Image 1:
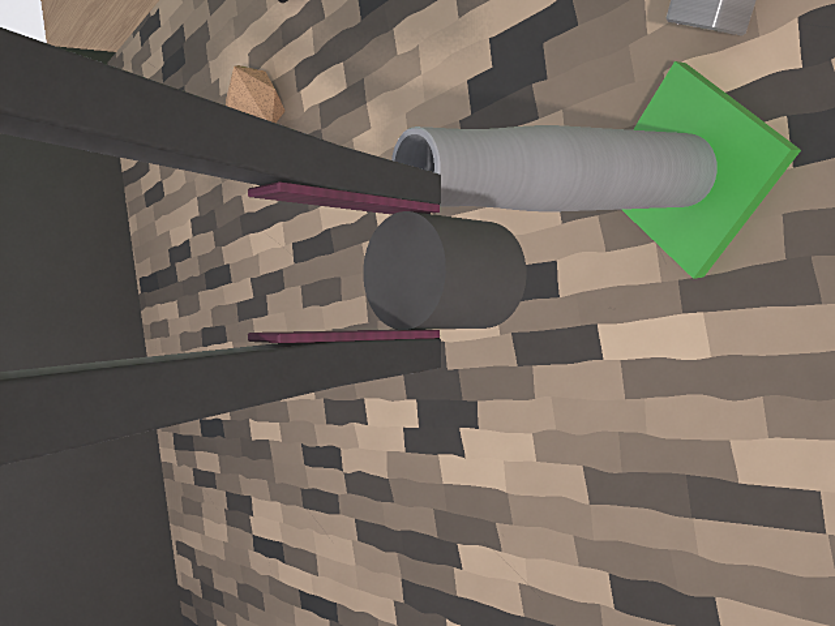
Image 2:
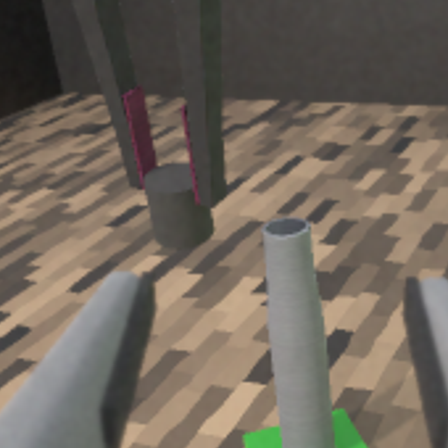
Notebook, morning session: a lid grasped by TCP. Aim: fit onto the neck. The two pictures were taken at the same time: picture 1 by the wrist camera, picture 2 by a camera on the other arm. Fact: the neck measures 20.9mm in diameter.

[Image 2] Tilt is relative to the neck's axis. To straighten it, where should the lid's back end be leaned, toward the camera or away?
It should be leaned away from the camera.

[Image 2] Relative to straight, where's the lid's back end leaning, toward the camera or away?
It's leaning toward the camera.

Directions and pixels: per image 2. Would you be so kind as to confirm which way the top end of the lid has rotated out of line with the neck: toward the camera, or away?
Toward

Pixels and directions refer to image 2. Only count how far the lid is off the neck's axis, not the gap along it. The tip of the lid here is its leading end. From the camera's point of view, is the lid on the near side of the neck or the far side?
The near side.

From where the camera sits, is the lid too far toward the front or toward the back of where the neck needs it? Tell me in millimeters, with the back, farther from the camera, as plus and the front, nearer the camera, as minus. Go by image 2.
-7.7 mm

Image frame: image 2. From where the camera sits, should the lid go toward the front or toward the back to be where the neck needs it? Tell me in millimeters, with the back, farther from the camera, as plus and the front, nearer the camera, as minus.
+7.7 mm

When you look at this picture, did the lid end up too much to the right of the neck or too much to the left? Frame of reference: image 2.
left

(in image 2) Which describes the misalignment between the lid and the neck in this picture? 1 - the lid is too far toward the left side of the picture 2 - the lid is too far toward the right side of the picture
1
